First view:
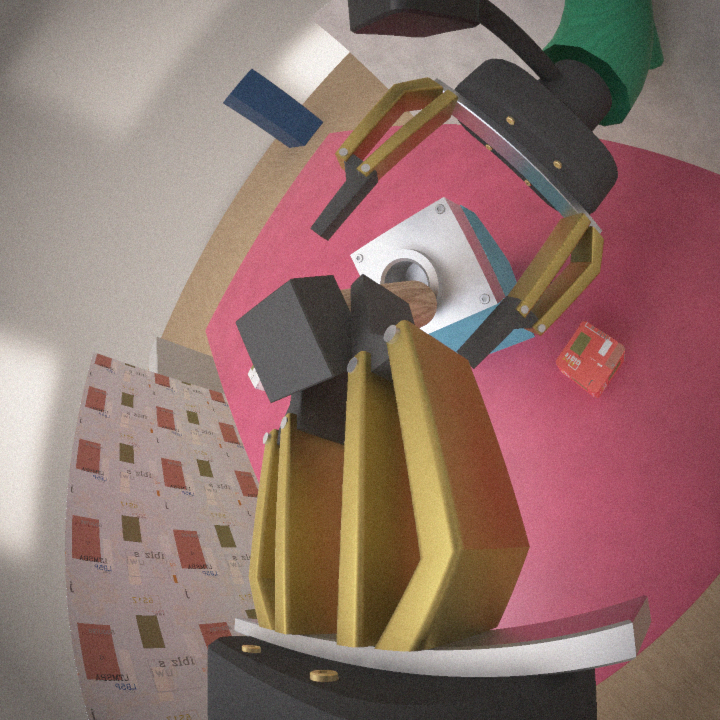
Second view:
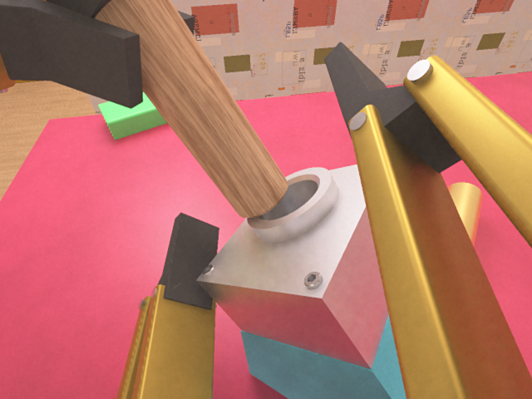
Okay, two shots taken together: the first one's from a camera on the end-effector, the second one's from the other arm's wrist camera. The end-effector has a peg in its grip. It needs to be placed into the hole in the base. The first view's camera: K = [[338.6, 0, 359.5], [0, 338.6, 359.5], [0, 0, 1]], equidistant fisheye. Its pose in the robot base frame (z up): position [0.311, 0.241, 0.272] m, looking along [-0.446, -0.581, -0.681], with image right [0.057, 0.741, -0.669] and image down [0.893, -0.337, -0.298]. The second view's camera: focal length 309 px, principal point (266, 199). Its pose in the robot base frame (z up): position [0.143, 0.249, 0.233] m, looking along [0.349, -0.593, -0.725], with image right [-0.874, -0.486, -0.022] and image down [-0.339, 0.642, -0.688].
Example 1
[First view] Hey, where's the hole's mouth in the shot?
(404, 284)
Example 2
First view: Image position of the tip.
(415, 304)
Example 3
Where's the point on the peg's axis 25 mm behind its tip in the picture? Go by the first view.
(398, 308)
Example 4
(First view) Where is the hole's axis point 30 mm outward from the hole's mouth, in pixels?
(380, 289)
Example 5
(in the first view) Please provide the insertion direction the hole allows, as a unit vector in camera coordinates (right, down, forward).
[0.52, -0.28, 0.81]
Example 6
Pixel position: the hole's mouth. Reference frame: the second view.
(287, 196)
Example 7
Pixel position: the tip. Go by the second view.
(264, 200)
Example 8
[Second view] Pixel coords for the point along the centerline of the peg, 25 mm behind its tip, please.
(235, 158)
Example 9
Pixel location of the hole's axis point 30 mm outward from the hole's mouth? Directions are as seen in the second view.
(251, 140)
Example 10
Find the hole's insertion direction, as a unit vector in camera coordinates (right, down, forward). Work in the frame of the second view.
[0.52, 0.76, 0.39]
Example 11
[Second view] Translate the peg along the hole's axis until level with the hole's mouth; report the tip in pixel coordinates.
(265, 201)
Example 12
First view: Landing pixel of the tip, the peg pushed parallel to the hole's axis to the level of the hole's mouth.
(415, 303)
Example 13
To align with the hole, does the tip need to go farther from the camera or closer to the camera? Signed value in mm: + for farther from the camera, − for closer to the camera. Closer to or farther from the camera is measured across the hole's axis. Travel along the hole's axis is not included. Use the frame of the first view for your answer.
4
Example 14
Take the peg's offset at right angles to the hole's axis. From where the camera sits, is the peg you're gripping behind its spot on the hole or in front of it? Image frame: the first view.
In front
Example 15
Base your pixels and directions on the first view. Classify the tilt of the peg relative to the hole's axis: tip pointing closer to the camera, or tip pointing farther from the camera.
farther
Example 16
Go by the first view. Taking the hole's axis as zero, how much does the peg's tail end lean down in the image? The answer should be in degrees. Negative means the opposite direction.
-1
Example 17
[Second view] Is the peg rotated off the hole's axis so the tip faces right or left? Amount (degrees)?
1° right
